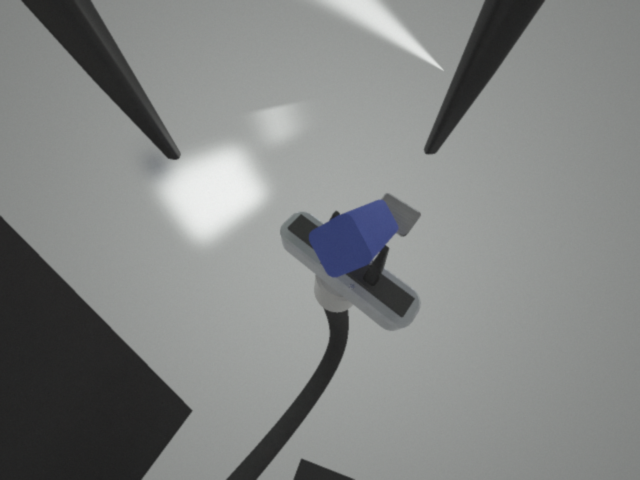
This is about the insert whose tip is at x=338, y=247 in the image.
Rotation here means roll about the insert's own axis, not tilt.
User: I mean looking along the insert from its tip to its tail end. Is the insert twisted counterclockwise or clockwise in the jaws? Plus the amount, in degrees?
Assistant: 28 deg clockwise
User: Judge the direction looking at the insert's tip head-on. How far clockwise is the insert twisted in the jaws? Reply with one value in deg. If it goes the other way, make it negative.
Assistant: 28
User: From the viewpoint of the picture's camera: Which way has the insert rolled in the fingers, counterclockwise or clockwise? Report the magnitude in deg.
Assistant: 28 deg clockwise
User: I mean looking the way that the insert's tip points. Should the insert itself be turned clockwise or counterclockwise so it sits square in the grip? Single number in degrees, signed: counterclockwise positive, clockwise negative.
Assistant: -28
